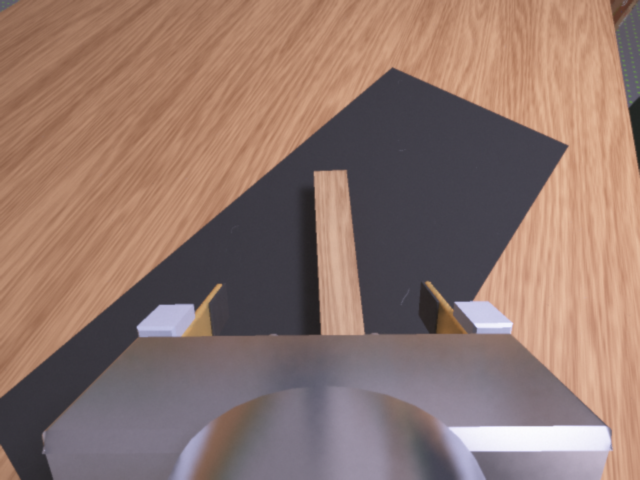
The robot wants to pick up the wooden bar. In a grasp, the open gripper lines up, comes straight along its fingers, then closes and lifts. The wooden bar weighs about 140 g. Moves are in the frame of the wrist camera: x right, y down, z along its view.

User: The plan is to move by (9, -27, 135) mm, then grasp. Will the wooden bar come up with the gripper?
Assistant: Yes
